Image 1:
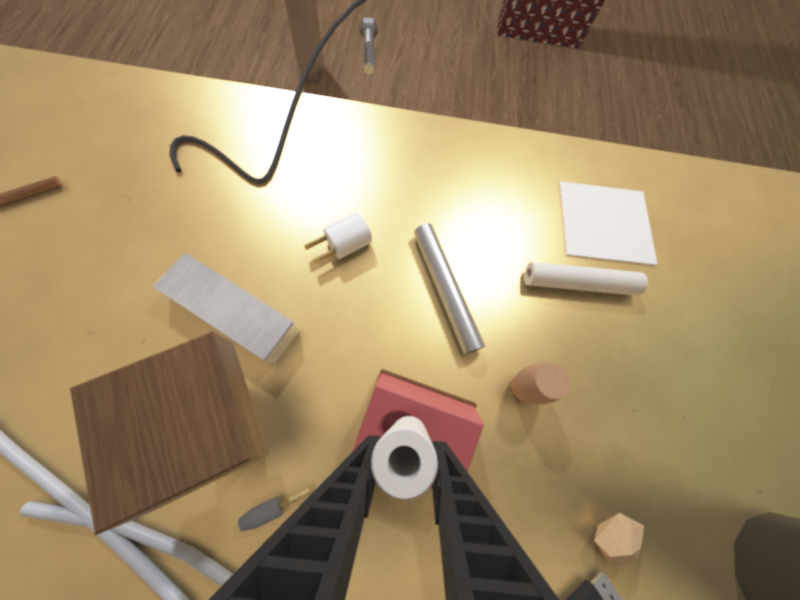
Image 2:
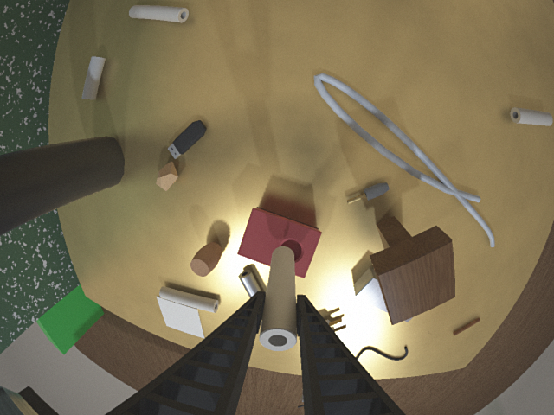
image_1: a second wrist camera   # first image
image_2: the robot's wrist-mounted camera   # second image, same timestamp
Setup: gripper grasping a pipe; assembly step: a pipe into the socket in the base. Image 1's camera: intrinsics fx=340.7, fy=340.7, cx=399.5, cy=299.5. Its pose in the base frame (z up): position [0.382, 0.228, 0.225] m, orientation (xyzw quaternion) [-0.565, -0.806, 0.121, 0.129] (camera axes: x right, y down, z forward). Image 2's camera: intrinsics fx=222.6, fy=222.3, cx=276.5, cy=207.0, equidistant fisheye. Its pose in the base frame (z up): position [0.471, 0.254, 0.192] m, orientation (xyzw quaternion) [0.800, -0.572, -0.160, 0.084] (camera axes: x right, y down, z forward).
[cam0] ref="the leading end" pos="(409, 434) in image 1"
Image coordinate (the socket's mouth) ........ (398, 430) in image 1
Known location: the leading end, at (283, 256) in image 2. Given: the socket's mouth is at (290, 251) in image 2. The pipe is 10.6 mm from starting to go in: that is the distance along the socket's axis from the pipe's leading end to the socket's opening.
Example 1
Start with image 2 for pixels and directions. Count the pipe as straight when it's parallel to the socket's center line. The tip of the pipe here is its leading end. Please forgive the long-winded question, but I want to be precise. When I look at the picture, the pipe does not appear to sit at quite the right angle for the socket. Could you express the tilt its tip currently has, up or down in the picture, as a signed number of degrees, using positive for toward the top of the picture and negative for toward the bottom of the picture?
+16°
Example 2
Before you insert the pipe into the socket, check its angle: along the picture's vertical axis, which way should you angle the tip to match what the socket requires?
Down
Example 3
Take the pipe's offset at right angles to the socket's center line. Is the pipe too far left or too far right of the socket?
left
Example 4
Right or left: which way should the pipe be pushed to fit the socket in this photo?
It should be pushed to the right.
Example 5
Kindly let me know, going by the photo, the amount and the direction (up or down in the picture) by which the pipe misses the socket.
Down, 2 mm
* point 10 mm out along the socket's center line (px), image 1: (397, 438)
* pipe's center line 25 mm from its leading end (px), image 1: (408, 439)
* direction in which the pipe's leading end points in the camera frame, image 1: [0.04, 0.29, 0.96]
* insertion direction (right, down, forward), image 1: [0.05, 0.01, 1.00]
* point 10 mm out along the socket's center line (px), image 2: (290, 253)
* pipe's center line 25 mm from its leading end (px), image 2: (282, 274)
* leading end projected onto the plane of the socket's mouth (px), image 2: (283, 253)
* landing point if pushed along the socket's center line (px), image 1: (409, 426)
